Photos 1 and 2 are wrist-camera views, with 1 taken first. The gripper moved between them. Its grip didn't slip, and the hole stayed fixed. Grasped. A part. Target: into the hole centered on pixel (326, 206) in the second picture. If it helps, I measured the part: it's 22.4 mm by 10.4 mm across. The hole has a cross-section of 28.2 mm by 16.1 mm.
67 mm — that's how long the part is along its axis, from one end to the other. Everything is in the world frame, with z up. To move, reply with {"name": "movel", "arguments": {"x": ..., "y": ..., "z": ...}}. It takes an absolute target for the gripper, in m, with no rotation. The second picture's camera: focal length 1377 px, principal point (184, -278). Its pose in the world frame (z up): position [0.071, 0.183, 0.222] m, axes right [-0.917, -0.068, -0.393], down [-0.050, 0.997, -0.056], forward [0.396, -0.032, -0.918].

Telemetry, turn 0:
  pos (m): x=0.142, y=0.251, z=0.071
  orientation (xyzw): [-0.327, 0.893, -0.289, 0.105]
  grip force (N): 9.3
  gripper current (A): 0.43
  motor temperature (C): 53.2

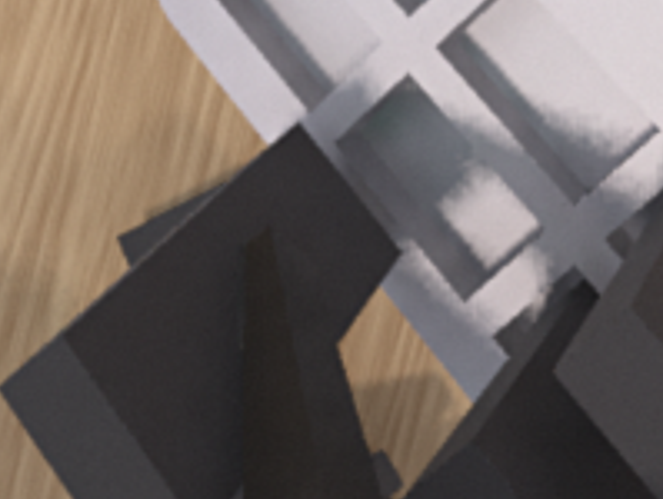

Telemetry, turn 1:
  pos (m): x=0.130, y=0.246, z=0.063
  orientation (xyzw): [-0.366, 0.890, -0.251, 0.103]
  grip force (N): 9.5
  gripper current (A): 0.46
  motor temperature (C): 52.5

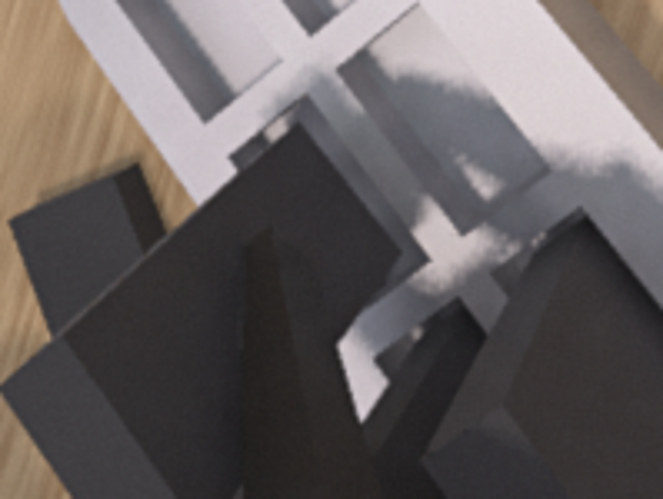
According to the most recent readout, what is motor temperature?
52.5 C
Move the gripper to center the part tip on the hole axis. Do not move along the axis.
{"name": "movel", "arguments": {"x": 0.130, "y": 0.247, "z": 0.063}}
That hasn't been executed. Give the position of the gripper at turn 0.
x=0.142, y=0.251, z=0.071
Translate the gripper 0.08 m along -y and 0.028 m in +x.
{"name": "movel", "arguments": {"x": 0.158, "y": 0.166, "z": 0.063}}
